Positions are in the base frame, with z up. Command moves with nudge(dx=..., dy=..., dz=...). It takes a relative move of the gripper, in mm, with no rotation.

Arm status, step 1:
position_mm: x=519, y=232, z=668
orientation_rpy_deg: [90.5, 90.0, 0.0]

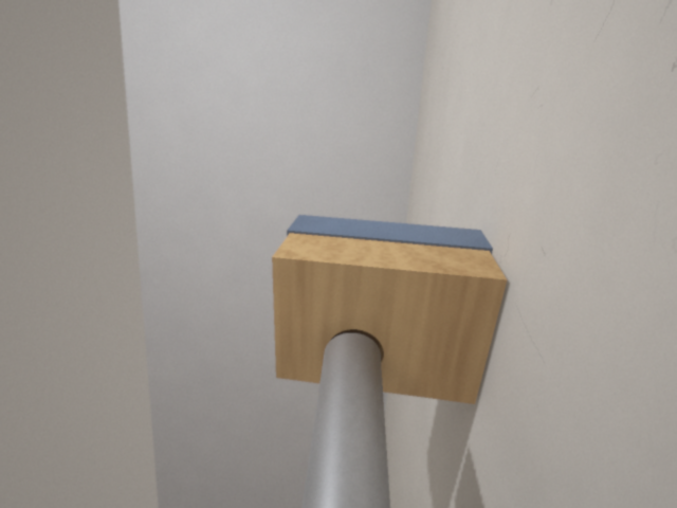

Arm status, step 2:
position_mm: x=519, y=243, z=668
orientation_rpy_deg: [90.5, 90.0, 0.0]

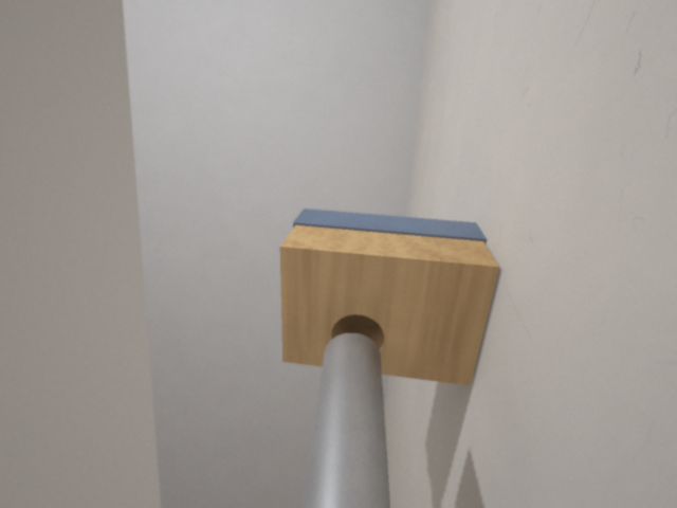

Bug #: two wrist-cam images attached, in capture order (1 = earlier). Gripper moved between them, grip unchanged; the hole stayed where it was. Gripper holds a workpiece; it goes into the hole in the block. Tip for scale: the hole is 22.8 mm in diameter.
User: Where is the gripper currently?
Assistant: x=519, y=243, z=668
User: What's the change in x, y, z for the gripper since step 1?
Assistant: x=0, y=11, z=0
